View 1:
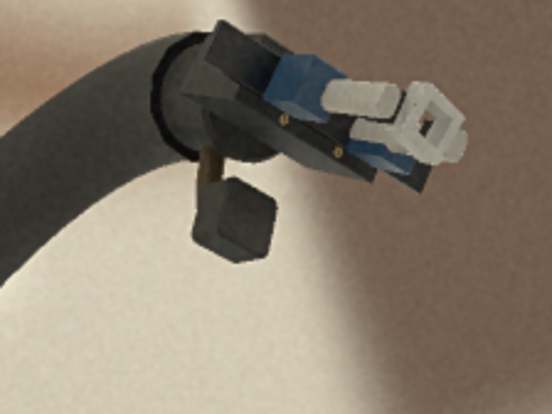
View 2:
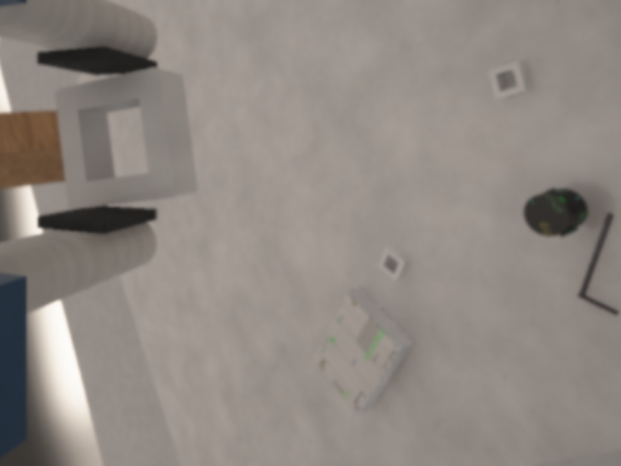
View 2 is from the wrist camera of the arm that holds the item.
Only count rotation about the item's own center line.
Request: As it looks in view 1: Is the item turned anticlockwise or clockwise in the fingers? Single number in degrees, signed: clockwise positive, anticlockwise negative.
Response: 8
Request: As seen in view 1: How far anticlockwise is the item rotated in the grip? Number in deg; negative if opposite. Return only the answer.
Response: -8
